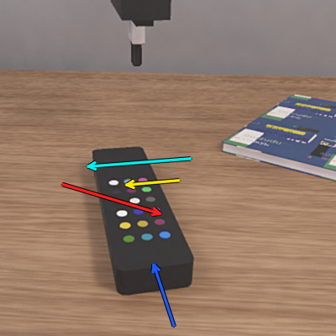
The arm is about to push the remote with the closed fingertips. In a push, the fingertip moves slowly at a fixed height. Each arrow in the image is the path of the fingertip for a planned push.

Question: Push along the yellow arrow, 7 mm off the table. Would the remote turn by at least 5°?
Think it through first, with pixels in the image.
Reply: The push goes from [178, 180] to [126, 184].
In the image, it goes mostly left.
The center of mass is at [132, 204].
The push's line passes above the center of mass.
Pushing left, above the center of mass, turns it counterclockwise.
Answer: Yes.
